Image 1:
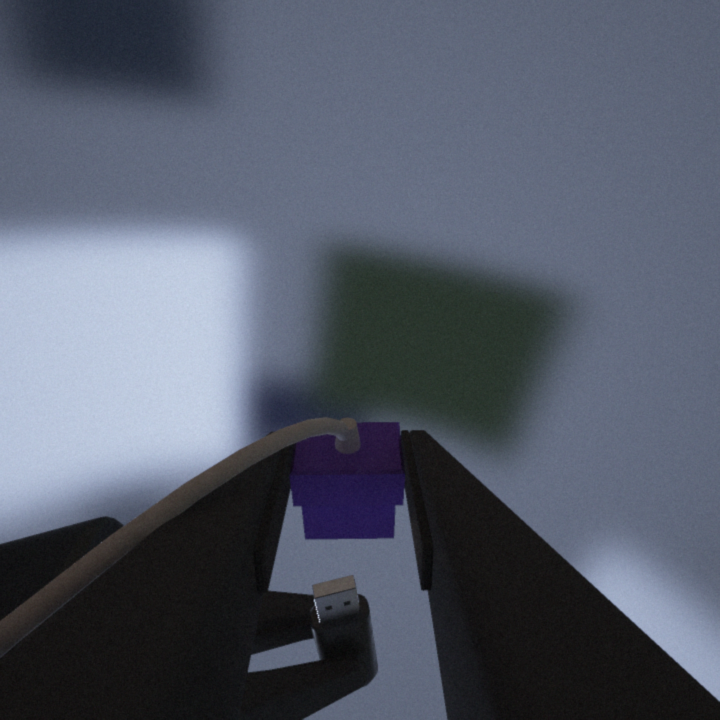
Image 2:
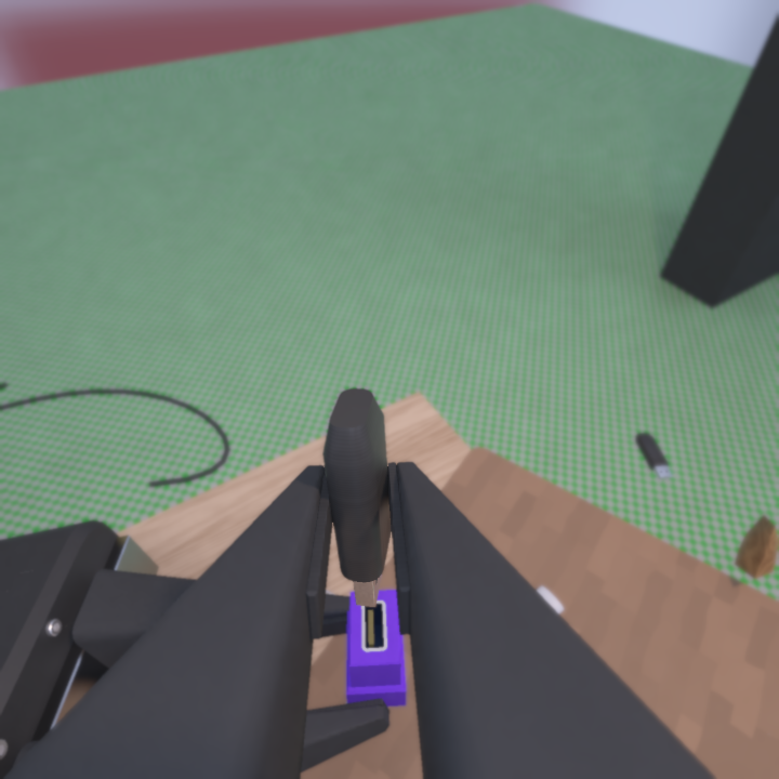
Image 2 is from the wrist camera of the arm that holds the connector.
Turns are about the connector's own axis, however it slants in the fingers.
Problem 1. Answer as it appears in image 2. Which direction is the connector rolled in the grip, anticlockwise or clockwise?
clockwise
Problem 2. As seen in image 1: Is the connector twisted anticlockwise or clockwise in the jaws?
anticlockwise
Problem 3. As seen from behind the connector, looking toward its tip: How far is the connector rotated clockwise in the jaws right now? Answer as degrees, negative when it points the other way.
12
